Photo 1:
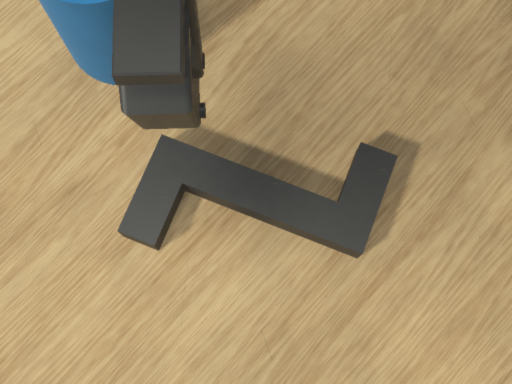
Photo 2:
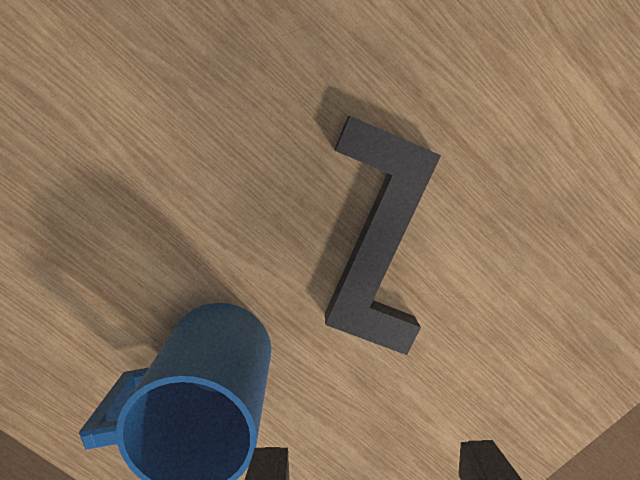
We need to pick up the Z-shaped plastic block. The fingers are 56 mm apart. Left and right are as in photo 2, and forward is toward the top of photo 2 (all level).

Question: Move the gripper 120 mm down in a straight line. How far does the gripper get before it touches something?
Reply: All the way
